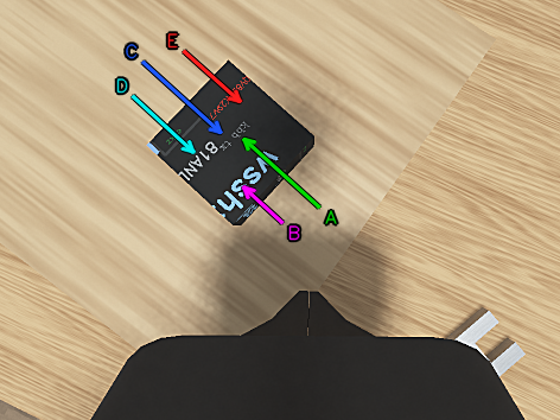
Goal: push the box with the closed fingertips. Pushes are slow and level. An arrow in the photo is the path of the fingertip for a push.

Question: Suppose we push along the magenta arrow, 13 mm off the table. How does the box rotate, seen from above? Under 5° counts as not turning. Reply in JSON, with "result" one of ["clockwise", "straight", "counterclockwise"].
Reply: {"result": "clockwise"}
